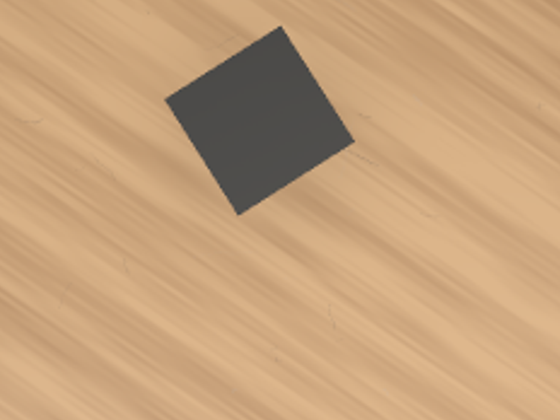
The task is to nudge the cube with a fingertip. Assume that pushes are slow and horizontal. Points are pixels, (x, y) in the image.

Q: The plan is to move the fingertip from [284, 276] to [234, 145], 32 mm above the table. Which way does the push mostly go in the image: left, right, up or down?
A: up

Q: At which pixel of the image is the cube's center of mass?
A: [262, 124]

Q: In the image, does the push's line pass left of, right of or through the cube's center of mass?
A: Left of it

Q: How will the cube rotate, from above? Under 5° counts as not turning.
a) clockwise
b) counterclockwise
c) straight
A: a
